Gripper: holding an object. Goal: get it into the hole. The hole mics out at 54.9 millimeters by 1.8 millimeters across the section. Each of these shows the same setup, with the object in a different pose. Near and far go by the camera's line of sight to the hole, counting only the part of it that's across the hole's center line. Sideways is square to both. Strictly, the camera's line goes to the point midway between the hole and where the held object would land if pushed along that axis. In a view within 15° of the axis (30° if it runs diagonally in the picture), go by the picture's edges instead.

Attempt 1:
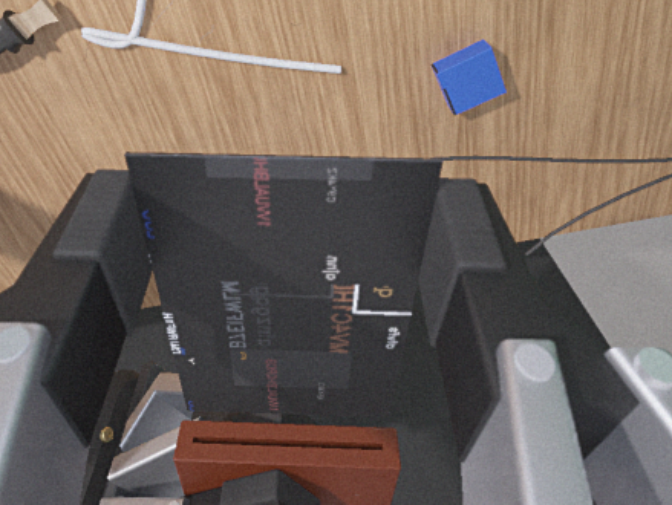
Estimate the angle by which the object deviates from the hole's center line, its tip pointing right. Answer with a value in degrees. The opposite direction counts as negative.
0
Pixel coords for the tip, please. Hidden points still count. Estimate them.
(287,412)
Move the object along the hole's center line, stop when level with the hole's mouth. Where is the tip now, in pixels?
(288,443)

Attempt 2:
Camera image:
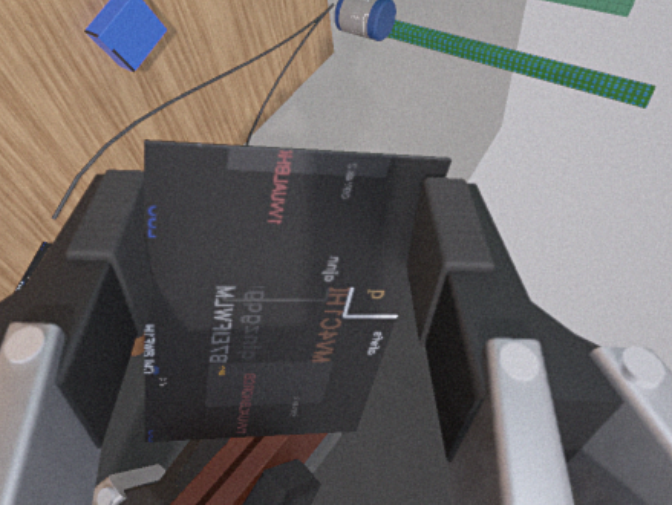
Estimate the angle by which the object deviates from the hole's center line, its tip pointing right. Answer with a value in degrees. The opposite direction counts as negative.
-10
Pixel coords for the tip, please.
(254,435)
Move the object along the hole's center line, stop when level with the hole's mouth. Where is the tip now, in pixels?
(255,442)

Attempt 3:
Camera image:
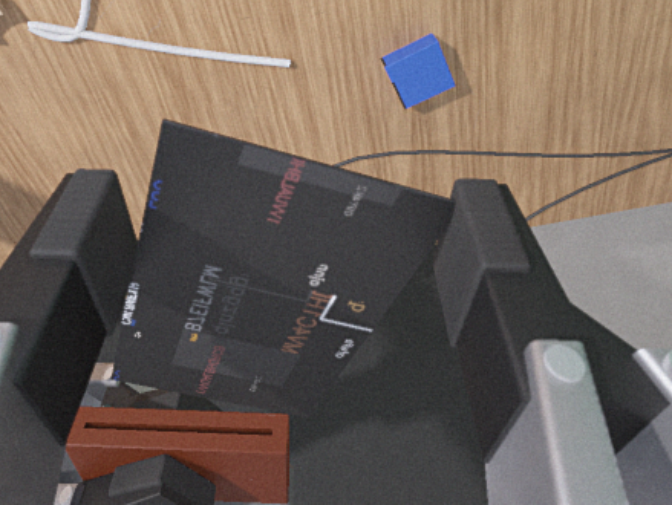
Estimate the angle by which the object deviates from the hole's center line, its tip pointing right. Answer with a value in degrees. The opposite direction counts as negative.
-16
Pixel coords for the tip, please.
(212,398)
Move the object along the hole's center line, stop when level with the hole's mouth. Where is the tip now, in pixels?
(218,431)

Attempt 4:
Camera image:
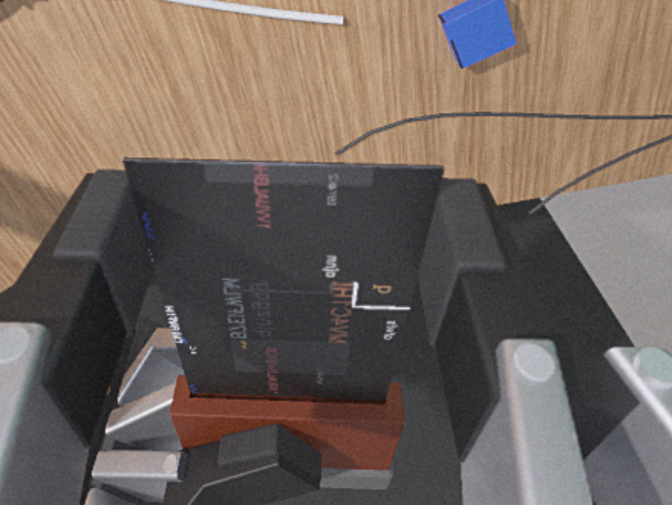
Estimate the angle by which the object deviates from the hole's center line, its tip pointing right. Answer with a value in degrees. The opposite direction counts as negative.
0
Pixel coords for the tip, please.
(287,395)
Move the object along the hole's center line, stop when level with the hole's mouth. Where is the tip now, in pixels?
(287,397)

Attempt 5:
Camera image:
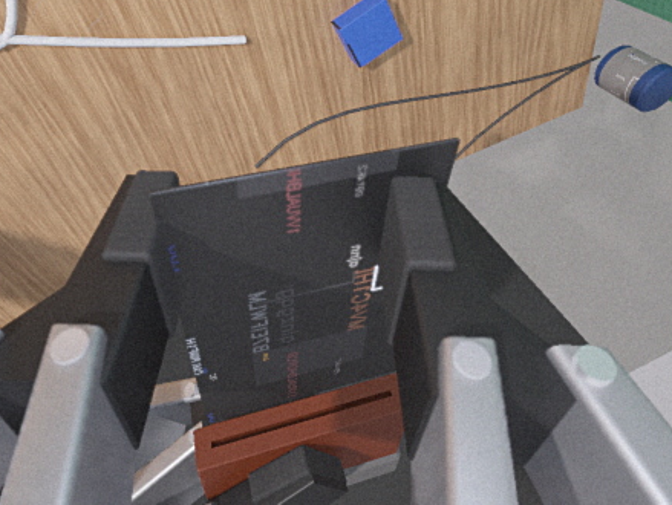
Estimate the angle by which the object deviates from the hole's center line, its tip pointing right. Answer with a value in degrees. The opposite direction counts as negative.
0
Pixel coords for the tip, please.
(304,394)
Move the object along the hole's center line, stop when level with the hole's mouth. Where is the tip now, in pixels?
(304,416)
